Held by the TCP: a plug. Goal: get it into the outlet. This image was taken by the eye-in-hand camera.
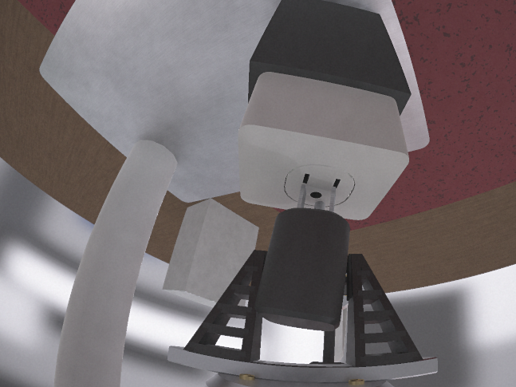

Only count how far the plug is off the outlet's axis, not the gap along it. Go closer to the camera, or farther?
Closer.

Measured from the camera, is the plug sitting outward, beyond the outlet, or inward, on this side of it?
Outward

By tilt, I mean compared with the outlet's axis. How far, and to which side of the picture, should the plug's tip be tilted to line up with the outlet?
4° to the left

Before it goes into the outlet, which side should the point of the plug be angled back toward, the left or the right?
It should be angled back toward the left.

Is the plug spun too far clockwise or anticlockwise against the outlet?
anticlockwise

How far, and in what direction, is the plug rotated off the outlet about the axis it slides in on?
15 degrees counterclockwise
